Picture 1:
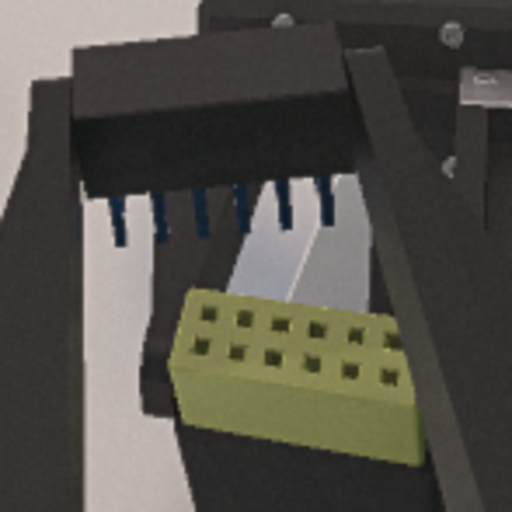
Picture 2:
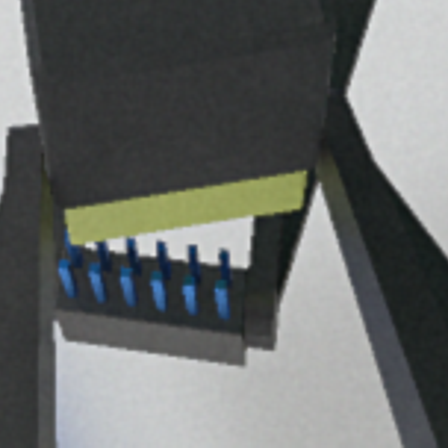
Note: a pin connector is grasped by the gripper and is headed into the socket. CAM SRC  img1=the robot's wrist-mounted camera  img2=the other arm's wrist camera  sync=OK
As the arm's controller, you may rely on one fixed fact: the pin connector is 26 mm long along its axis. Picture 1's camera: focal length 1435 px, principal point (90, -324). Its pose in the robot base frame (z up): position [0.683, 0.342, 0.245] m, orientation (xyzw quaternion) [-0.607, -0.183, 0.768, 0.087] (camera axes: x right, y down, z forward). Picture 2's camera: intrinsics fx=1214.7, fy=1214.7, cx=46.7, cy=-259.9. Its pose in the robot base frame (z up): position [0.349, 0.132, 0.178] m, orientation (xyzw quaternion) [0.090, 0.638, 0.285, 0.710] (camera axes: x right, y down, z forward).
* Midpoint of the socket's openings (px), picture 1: (296, 343)
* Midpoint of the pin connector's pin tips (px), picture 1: (222, 214)
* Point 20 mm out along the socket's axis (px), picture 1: (278, 245)
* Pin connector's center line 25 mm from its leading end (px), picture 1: (206, 70)
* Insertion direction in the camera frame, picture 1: [0.18, 0.85, 0.49]
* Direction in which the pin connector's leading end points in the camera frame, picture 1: [0.12, 0.85, 0.51]
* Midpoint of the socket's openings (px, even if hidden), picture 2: (178, 185)
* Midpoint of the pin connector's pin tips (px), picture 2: (143, 258)
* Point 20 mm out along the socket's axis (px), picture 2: (179, 247)
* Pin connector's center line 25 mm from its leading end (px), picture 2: (157, 320)
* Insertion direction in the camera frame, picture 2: [-0.09, -0.73, -0.68]
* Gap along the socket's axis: 28 mm
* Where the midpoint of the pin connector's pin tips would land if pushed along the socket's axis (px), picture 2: (137, 173)
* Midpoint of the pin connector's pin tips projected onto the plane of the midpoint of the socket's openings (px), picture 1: (252, 356)

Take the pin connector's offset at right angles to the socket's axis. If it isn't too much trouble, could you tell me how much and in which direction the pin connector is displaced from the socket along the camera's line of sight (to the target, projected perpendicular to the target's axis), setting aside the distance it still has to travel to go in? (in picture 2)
2 mm away from the camera

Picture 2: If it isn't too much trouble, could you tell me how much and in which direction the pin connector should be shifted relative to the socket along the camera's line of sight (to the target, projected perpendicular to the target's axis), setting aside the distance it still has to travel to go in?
2 mm toward the camera

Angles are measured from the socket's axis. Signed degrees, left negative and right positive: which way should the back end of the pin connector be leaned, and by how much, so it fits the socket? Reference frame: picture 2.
-4°

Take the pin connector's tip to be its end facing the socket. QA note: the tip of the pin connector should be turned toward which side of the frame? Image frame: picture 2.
Right

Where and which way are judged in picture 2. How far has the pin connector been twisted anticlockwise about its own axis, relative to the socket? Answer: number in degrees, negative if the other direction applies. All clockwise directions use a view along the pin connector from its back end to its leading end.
18

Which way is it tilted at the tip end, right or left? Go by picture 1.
left

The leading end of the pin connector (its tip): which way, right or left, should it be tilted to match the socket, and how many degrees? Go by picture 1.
Right, 4°
